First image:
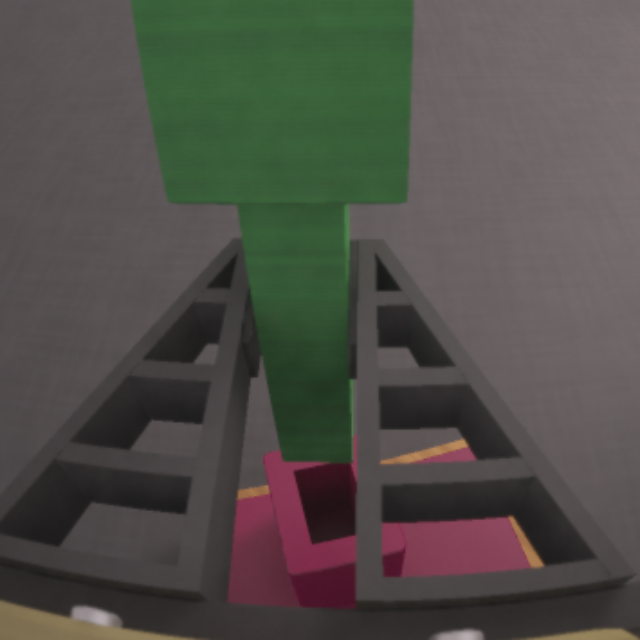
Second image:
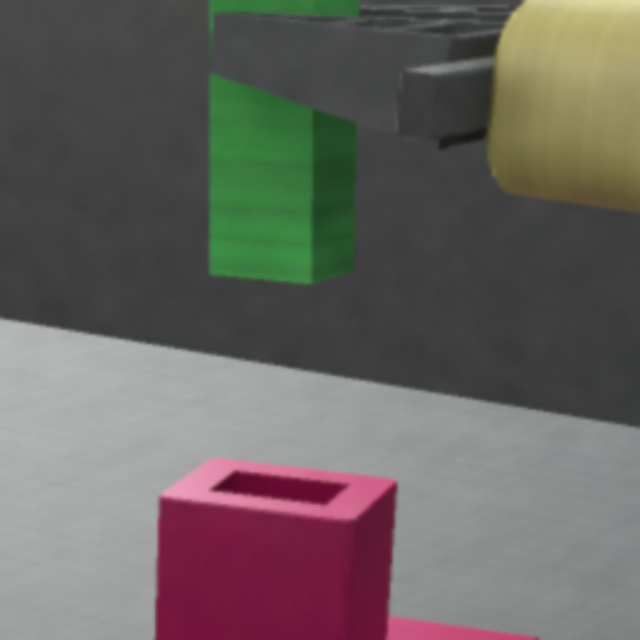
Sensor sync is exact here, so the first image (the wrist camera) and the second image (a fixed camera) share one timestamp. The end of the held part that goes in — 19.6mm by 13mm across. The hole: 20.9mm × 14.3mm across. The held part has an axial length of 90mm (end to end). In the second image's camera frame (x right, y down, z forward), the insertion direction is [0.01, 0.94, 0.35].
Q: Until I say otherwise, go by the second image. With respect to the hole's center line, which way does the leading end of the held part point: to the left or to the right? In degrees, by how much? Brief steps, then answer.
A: Leading end at [281, 273]
20 mm back along its center line: [282, 149]
If it were straight, that would be at [287, 150]
The difference has a component of 4.9 px to the left
At about 6.23 px/mm, that's 4.9 / 6.23 = 0.8 mm
Its upper end leans asin(0.8 / 20) = 2° that way, so its leading end points to the right
Answer: 2° right

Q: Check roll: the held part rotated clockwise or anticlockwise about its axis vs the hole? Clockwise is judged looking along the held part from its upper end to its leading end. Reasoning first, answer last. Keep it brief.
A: Across its leading end, its midline runs from [232, 268] to [332, 277]
Matched to the hole, that would run from [225, 270] to [339, 275]
So it's rolled about 15° clockwise
Answer: clockwise
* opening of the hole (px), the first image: [331, 500]
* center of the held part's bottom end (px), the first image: [319, 420]
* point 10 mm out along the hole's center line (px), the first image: [329, 483]
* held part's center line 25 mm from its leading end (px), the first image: [311, 337]
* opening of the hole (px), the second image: [279, 487]
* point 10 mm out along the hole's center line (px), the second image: [282, 430]
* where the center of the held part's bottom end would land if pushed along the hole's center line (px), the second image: [271, 487]
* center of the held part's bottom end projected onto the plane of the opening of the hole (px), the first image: [328, 496]
